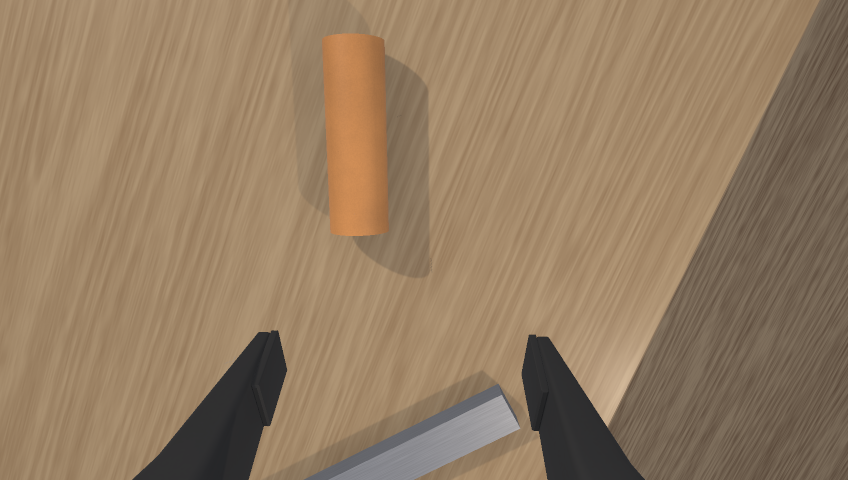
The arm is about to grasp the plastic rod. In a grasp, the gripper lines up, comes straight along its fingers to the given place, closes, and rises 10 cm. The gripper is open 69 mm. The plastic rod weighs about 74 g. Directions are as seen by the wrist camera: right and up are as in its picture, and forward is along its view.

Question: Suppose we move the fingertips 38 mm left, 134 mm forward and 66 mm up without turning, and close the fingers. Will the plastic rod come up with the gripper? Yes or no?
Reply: Yes

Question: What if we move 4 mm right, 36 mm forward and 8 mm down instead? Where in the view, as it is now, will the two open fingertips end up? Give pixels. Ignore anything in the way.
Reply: (323, 348) and (515, 351)

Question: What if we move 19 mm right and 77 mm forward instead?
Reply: (375, 310) and (530, 313)

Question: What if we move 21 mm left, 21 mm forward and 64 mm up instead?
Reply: (239, 142) and (448, 145)
